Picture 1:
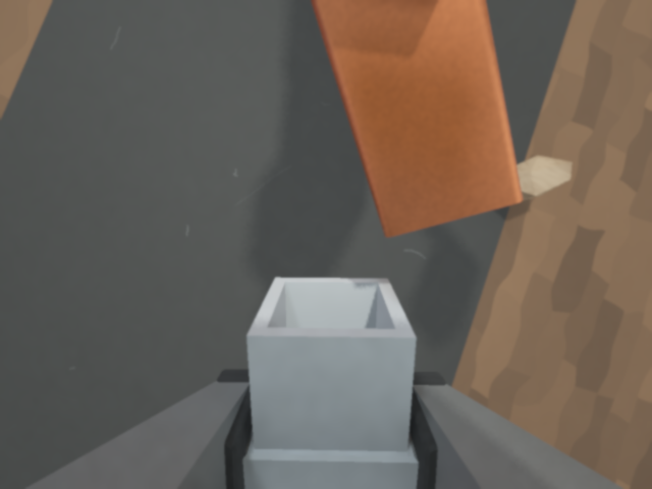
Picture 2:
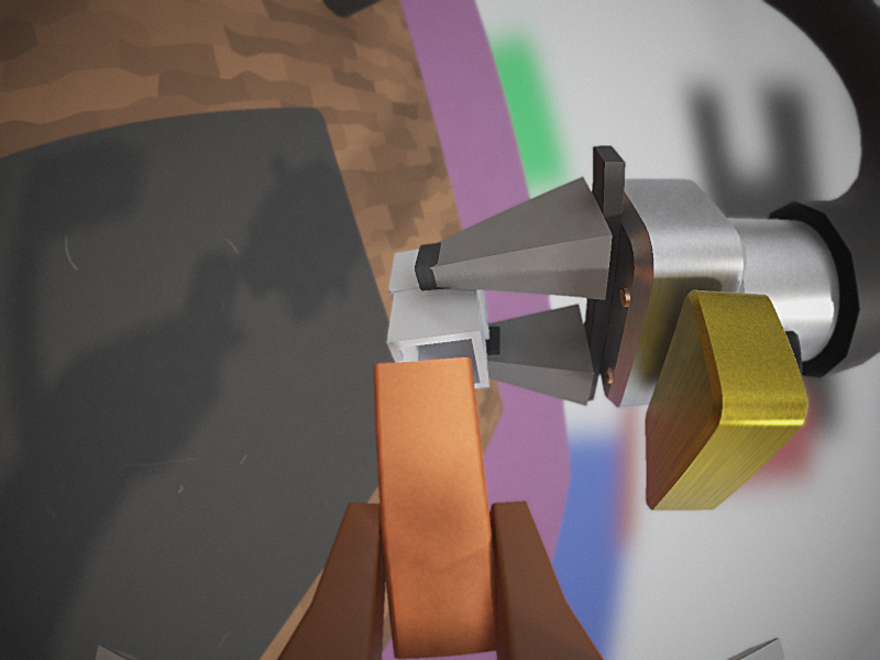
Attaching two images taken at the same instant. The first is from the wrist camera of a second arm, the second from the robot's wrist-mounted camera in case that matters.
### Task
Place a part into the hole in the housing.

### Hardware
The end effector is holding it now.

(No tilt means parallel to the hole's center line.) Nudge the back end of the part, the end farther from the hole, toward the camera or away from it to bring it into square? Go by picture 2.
Toward the camera

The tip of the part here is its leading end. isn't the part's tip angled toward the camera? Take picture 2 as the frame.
yes

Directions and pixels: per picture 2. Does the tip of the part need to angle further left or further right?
Further right

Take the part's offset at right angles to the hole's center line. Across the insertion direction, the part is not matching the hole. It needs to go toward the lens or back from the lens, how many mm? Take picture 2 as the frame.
Back from the lens, 19 mm.

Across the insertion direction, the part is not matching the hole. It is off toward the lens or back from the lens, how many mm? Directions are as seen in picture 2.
Toward the lens, 19 mm.

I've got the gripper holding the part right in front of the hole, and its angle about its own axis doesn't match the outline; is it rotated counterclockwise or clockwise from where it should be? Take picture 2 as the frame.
It's rotated 11° clockwise from where it should be.

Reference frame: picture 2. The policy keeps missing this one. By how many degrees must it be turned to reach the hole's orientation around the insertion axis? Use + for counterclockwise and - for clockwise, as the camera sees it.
11°

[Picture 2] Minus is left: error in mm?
-5 mm

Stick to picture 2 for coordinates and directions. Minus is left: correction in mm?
5 mm
